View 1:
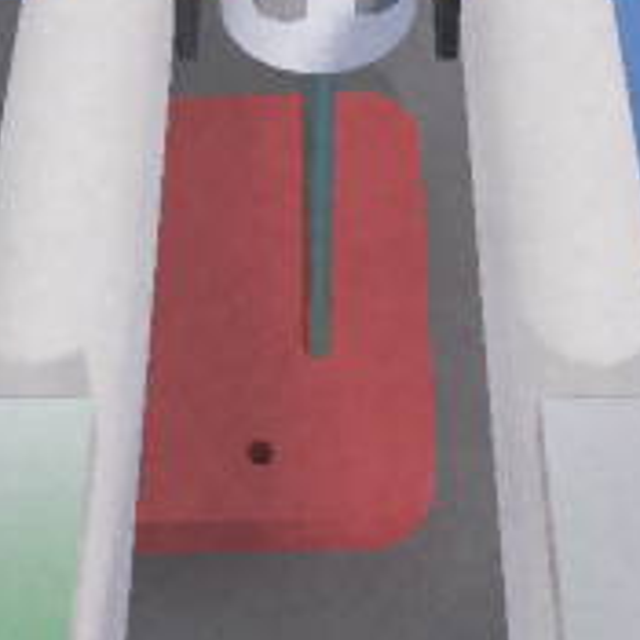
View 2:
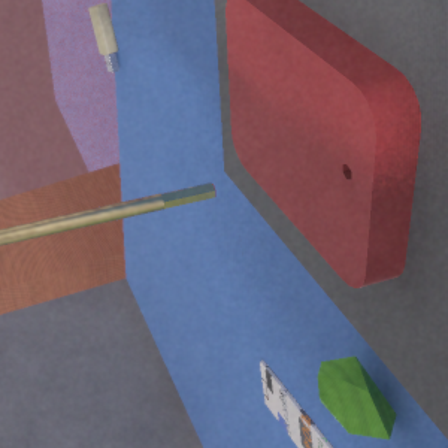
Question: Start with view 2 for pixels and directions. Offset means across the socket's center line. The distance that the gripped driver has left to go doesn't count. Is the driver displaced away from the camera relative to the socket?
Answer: No
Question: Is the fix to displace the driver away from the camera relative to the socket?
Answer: Yes
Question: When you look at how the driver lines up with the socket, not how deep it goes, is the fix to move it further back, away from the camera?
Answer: Yes
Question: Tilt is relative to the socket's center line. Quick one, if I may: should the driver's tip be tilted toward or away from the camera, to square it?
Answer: Away
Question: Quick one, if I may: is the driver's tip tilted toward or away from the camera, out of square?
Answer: Toward
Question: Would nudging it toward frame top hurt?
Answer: Yes
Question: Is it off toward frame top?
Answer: Yes
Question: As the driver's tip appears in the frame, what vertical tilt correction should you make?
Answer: Tip tilted up
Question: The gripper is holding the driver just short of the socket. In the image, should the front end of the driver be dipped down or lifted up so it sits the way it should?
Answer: up
